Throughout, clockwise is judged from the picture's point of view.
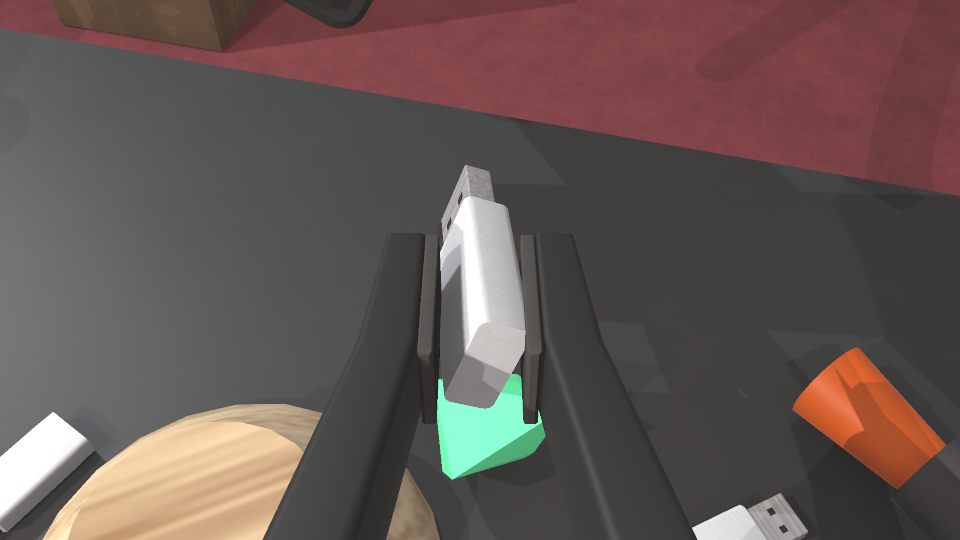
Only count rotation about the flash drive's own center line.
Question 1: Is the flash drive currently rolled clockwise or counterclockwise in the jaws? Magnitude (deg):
21° clockwise
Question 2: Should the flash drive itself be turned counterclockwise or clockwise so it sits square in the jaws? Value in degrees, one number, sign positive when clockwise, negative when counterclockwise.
-21
